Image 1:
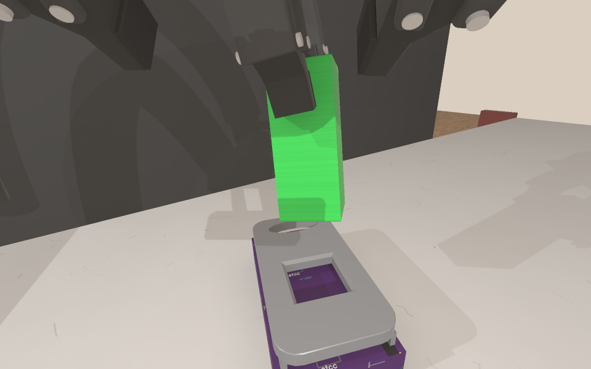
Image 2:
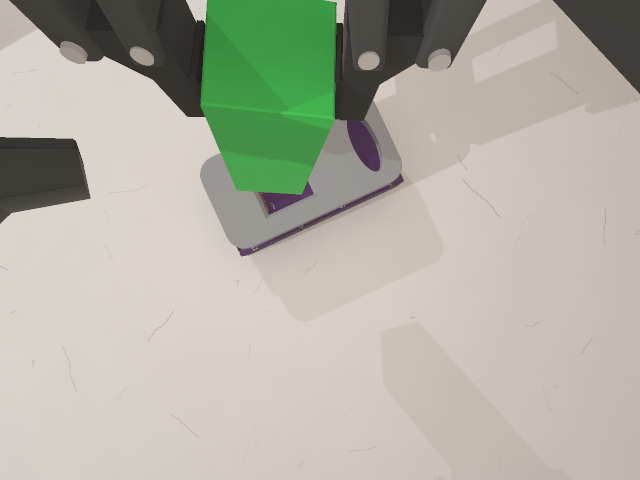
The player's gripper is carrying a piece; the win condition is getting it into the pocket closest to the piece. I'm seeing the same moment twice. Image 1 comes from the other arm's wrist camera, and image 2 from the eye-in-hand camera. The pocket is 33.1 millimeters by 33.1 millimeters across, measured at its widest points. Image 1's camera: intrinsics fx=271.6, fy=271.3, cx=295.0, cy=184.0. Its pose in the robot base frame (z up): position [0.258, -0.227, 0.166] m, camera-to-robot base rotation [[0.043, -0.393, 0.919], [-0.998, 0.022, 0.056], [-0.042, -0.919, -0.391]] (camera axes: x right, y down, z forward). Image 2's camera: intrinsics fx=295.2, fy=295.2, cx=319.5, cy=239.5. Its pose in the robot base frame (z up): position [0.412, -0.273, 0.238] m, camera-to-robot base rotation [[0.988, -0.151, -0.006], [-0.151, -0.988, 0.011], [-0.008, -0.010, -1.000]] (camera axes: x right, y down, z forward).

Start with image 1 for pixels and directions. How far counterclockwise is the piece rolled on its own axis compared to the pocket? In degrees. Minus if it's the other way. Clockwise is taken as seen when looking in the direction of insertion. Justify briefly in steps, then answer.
Across its leading end, its midline runs from [288, 212] to [342, 211]
Matched to the pocket, that would run from [288, 216] to [340, 208]
So it's rolled about 27° clockwise
Final answer: -27
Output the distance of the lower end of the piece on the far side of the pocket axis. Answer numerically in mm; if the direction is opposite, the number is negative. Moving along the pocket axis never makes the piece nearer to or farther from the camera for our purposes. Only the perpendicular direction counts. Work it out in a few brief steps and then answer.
Image 1: leading end at [314, 212], pocket at [316, 275]
Image 2: leading end at [270, 161], pocket at [280, 181]
Let g be the gap along the axis, d the offset away from image 1's camera, and s the offset to the right in image 1
s ≈ -0.2 mm
In image 1 it looks 33.6 mm out along the axis: 0.75 g + 0.66 d = 33.6
In image 2 it looks 1.5 mm across the axis (right is positive): 0.9 d - 0.44 s = 1.5
Solving: g = 43.4 mm, d = 1.6 mm
Final answer: +1.6
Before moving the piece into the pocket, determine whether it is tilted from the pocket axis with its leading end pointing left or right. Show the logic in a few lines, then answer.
Leading end at [314, 212]
50 mm back along its center line: [307, 121]
If it were straight, that would be at [313, 122]
The difference has a component of 5.7 px left
At about 1.97 px/mm, that's 5.7 / 1.97 = 2.9 mm
Its rear end leans asin(2.9 / 50) = 3° that way, so its leading end points right
Final answer: Right
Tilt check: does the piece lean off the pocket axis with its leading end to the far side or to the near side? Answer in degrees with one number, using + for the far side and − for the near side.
-11
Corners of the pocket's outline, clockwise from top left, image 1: [284, 263], [331, 254], [352, 288], [296, 301]
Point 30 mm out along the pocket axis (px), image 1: [315, 234]
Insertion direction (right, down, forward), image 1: [0.04, 0.92, 0.39]
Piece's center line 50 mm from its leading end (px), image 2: [271, 109]
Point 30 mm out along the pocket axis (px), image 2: [272, 169]
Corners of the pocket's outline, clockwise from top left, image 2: [246, 168], [292, 147], [314, 193], [267, 214]
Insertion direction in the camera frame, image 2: [0.01, 0.01, 1.00]
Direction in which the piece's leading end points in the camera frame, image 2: [-0.17, 0.09, 0.98]
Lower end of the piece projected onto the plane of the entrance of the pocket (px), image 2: [282, 180]
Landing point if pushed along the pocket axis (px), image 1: [315, 273]
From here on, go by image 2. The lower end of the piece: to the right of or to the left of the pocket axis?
Right
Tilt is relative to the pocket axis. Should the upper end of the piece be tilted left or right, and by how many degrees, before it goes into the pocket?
Left, 10 degrees
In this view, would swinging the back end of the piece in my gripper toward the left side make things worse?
No
